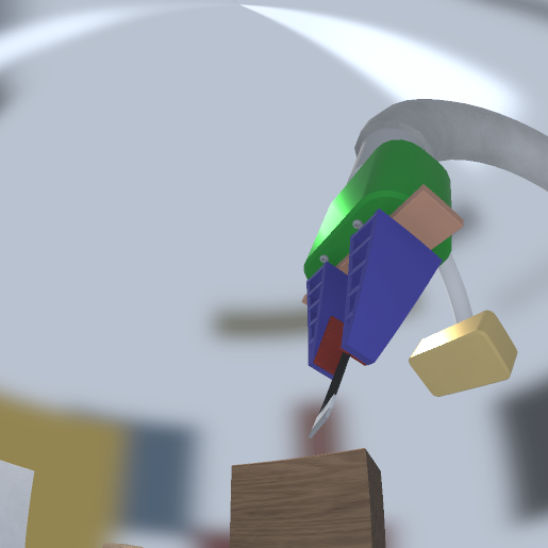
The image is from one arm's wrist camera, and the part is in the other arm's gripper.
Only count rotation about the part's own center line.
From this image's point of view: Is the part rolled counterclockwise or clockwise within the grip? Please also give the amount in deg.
18° counterclockwise

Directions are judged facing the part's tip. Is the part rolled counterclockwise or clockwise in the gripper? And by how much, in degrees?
18° counterclockwise

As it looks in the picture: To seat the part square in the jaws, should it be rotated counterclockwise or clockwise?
Clockwise

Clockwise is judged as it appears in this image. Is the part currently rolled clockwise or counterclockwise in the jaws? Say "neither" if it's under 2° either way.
Counterclockwise
